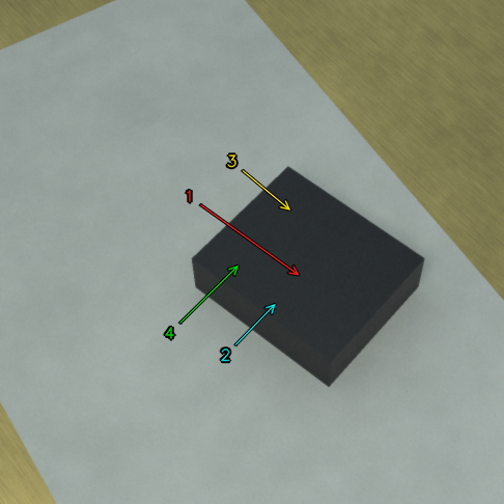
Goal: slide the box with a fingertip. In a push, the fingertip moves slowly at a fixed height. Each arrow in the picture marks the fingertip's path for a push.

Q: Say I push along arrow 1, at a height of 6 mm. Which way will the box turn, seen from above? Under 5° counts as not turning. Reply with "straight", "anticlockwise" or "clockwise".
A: straight
